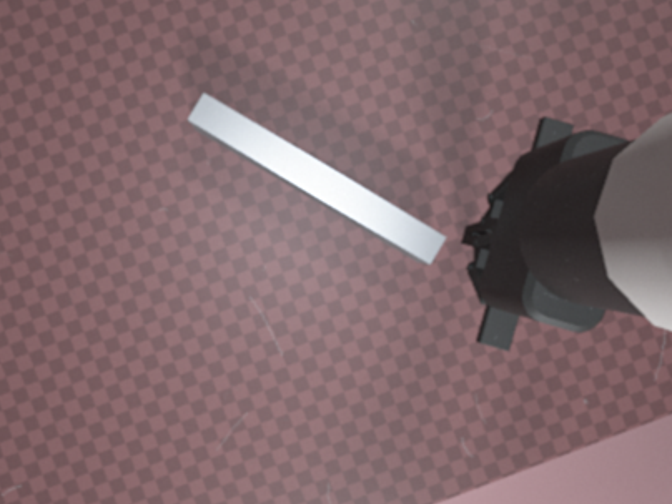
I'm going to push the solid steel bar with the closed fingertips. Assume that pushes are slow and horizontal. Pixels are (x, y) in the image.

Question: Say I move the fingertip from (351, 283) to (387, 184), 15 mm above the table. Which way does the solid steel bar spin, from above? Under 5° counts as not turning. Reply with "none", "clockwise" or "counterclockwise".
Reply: counterclockwise
